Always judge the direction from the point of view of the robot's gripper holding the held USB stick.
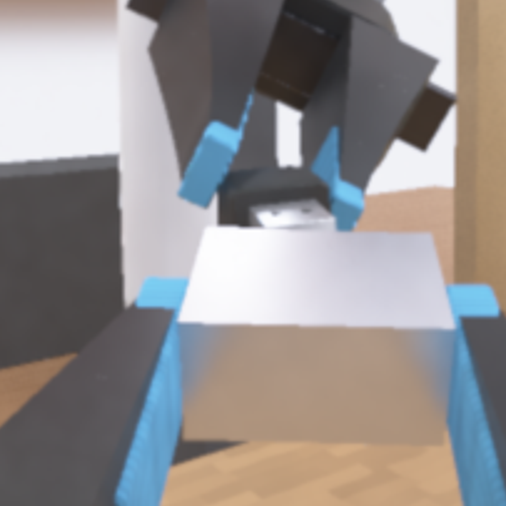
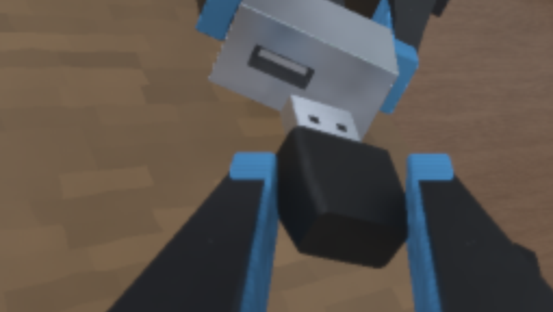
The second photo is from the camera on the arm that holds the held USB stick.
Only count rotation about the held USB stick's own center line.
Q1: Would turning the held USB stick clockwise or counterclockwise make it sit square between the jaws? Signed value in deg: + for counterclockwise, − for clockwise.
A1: 29.0
